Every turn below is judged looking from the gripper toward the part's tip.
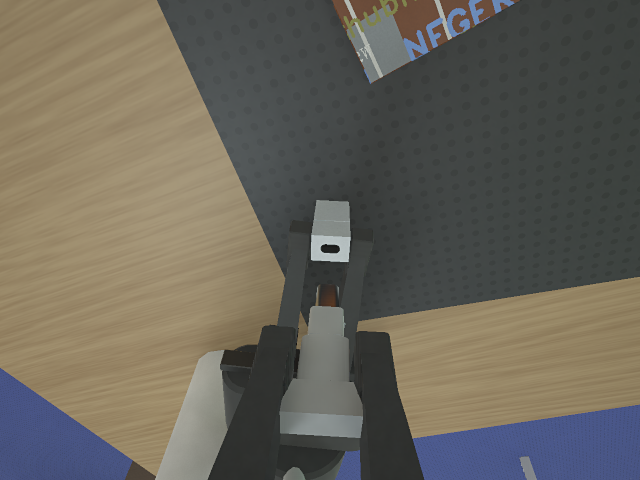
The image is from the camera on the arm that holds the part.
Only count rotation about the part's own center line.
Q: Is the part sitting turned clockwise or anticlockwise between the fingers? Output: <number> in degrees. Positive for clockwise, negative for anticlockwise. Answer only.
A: 0
